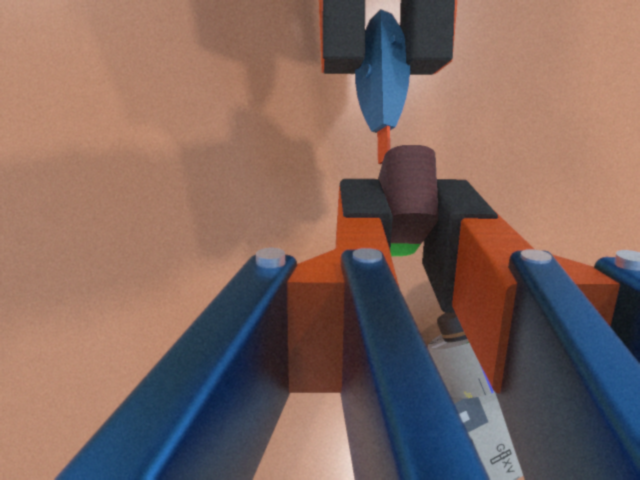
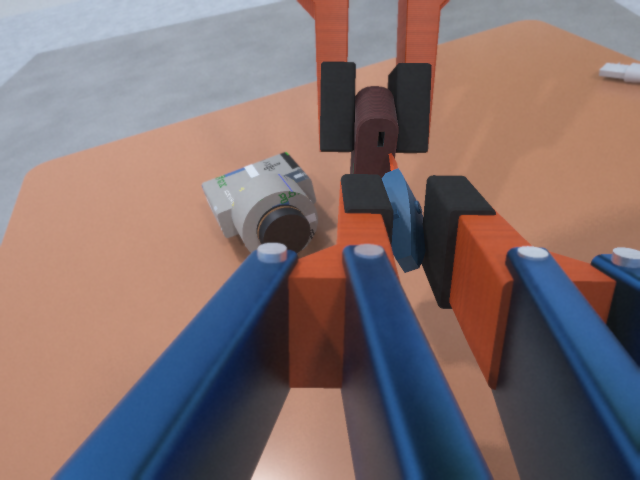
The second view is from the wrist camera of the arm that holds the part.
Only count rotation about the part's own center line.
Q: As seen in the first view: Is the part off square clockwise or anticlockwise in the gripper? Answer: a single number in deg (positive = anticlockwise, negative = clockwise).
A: -29

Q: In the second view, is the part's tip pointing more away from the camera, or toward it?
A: away

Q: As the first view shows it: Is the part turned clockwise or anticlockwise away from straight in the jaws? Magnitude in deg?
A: clockwise, 29°

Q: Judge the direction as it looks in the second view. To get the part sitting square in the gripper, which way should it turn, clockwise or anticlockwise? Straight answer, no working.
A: clockwise
